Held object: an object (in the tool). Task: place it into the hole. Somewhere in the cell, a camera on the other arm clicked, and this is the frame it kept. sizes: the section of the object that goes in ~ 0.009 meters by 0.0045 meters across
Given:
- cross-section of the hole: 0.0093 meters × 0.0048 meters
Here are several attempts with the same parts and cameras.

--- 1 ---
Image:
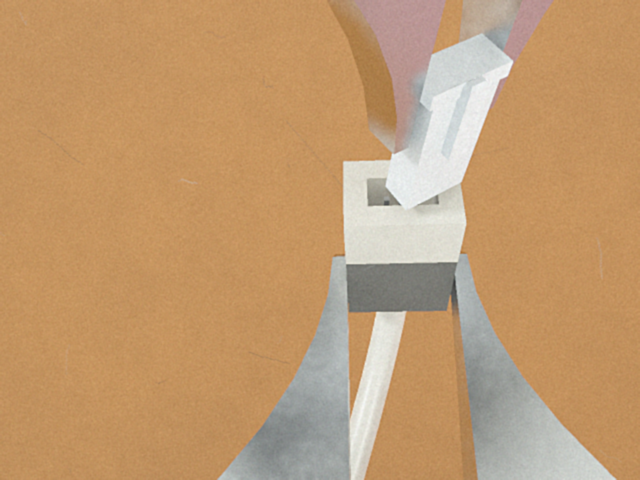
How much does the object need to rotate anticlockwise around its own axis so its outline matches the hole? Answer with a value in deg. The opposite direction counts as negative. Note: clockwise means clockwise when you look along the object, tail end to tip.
-33

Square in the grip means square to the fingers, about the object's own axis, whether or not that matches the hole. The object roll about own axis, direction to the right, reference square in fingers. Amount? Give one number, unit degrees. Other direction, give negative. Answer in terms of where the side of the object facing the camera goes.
0
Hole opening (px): (402, 191)
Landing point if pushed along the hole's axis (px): (422, 191)

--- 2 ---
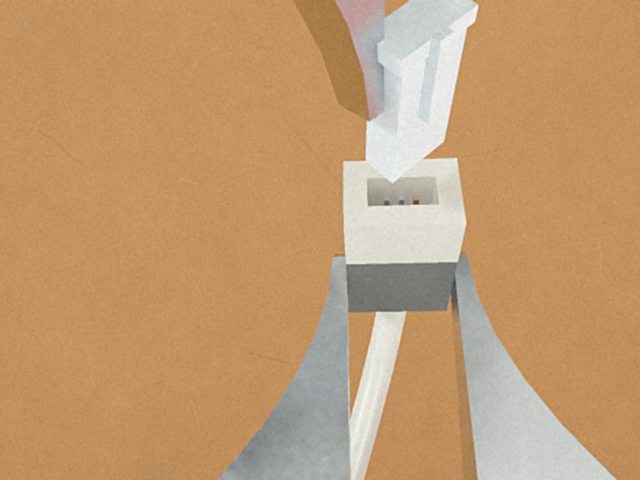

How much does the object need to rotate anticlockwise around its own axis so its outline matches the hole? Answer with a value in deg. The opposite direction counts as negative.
-43

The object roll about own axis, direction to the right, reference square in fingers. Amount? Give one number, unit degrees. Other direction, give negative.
1

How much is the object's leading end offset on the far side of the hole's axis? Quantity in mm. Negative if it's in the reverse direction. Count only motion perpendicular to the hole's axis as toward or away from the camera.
0
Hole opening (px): (402, 191)
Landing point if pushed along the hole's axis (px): (402, 190)

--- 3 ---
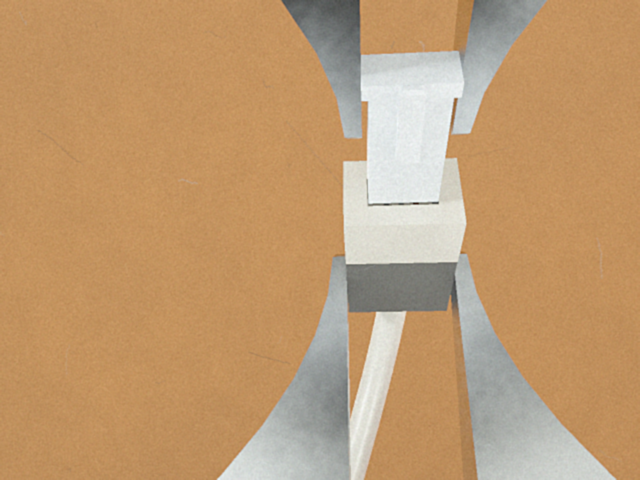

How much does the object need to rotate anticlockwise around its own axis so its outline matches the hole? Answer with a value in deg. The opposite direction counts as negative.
0

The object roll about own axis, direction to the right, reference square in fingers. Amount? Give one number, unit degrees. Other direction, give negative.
0

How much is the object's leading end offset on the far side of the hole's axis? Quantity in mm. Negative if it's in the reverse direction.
0
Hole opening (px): (402, 191)
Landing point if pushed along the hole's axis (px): (402, 191)

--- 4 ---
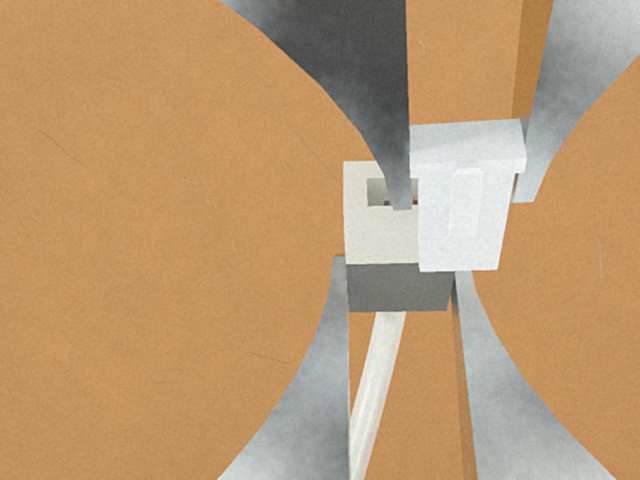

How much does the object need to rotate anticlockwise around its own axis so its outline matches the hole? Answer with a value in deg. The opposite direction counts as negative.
2

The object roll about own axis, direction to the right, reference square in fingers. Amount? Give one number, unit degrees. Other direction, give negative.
-2

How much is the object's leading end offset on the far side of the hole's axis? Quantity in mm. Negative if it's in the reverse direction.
-9
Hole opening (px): (402, 191)
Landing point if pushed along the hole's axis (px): (456, 258)

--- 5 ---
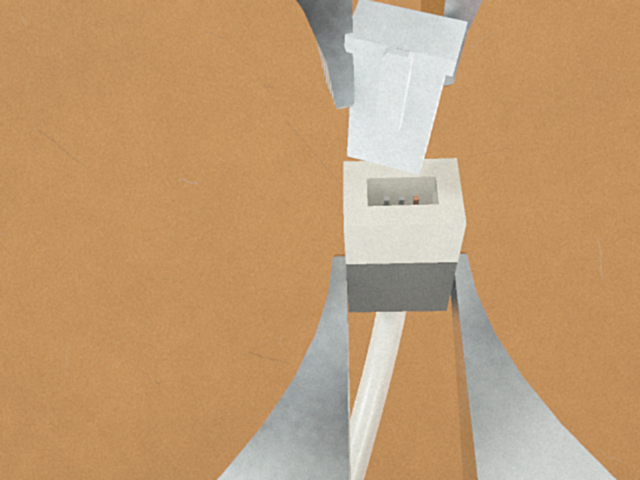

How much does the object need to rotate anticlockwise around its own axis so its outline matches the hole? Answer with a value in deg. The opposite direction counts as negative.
17

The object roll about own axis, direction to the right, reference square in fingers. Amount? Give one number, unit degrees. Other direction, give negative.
-31

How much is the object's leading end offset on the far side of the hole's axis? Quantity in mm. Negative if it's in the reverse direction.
0
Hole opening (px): (402, 191)
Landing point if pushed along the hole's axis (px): (386, 190)

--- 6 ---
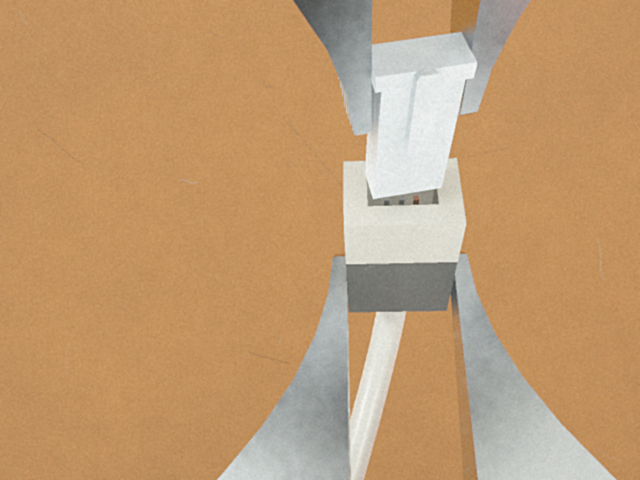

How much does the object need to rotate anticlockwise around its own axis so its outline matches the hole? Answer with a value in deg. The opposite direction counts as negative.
-12

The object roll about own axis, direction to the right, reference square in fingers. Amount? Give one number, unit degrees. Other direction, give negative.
0

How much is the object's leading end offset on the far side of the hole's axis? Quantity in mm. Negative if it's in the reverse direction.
0
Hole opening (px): (402, 191)
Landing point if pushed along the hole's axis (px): (402, 191)

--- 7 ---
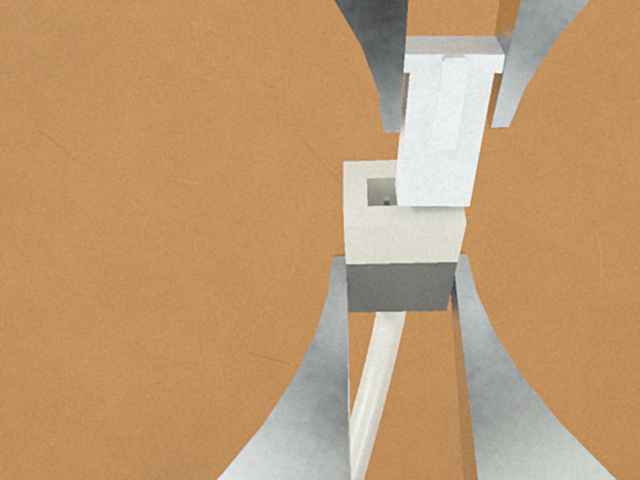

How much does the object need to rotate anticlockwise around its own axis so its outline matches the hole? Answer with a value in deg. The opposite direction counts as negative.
0

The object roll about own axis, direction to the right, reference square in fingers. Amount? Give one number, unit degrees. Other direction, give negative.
0

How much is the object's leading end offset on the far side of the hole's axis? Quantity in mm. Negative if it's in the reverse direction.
-1
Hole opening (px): (402, 191)
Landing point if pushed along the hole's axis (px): (430, 201)

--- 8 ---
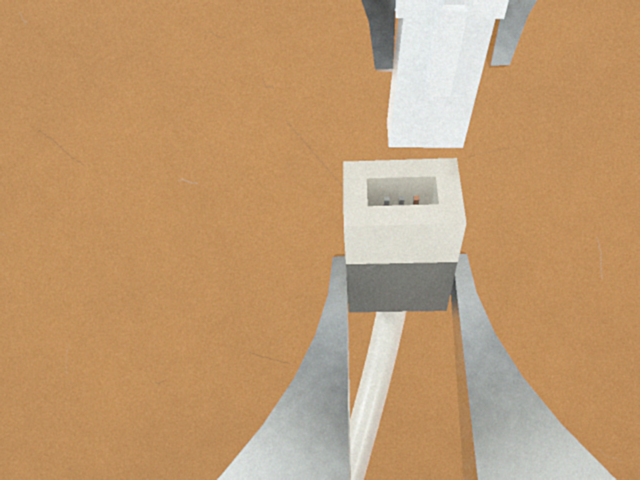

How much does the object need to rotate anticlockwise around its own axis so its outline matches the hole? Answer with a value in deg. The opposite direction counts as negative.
0

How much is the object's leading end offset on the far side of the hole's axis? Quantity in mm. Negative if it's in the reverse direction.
3
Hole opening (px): (402, 191)
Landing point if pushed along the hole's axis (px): (419, 175)
